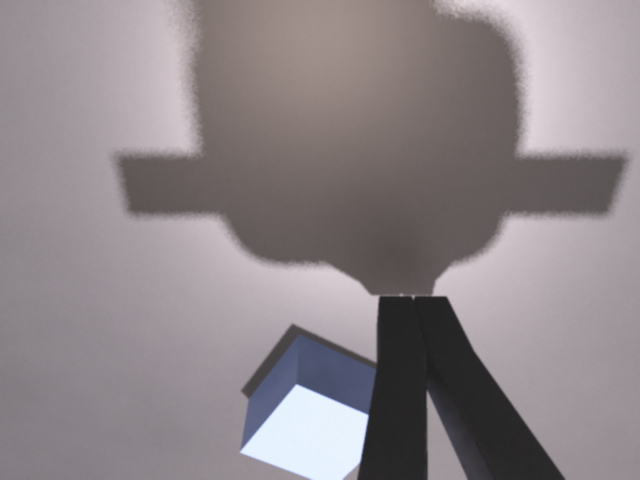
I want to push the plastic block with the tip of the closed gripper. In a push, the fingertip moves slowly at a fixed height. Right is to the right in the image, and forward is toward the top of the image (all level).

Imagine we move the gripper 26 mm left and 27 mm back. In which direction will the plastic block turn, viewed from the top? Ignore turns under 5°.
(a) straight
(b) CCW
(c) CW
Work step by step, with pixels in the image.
The push goes from (411, 312) to (319, 379).
In the image, it goes mostly left.
The center of mass is at (316, 412).
The push's line passes above the center of mass.
Pushing left, above the center of mass, turns it counterclockwise.
Answer: b

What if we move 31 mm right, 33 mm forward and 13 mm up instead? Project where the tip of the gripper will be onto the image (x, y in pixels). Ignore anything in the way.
(567, 237)
